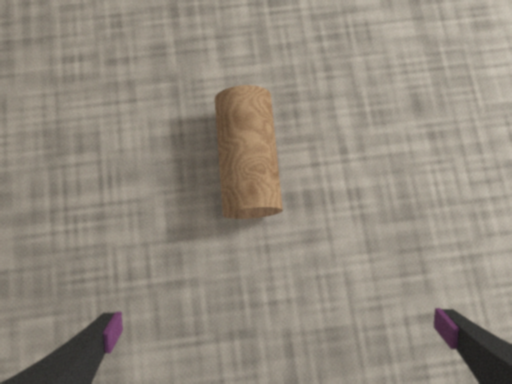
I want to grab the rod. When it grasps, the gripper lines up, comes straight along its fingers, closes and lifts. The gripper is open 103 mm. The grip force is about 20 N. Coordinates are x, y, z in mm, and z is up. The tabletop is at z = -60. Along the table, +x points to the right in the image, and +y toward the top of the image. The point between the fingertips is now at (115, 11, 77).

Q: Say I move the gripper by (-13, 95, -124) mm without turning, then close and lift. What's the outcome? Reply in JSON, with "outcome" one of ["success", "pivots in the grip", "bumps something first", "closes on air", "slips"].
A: {"outcome": "success"}

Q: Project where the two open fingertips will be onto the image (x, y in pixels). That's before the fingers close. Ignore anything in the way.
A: (164, 157) and (324, 157)

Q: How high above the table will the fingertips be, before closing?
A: 14 mm

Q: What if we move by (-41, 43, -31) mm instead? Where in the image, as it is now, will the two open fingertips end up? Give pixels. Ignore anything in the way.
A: (50, 210) and (297, 208)

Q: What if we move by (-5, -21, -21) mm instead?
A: (120, 378) and (401, 374)
